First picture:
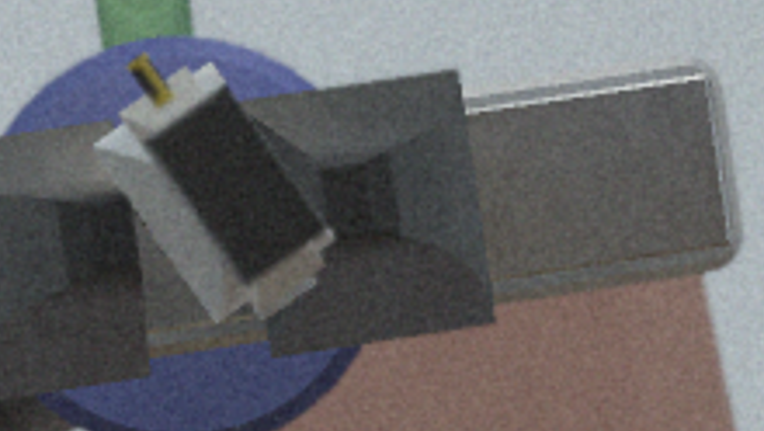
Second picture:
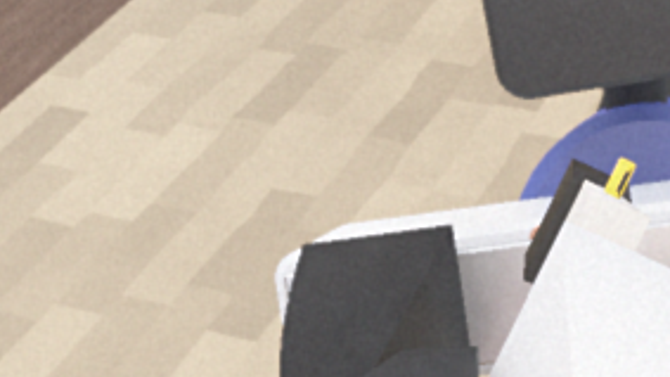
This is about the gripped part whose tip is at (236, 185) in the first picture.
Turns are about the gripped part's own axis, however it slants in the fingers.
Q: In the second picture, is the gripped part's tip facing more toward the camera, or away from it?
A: Away
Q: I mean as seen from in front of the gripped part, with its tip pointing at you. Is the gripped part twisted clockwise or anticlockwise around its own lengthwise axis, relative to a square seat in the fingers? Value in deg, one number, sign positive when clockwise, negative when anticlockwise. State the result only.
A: -27
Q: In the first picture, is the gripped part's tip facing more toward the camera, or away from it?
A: Toward
